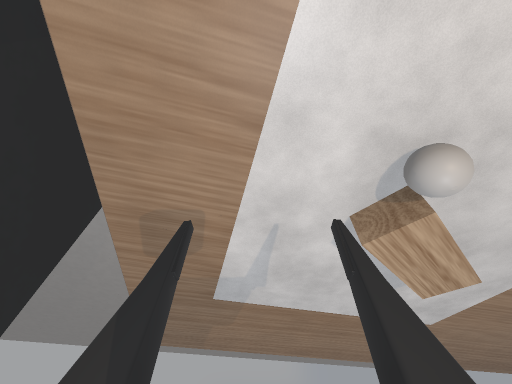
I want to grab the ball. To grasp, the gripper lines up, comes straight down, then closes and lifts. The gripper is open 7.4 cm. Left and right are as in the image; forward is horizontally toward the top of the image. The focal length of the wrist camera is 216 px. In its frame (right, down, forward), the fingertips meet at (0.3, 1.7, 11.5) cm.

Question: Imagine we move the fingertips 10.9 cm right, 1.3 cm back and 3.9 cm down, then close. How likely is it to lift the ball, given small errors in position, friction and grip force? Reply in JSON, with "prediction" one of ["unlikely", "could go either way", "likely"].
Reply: {"prediction": "unlikely"}
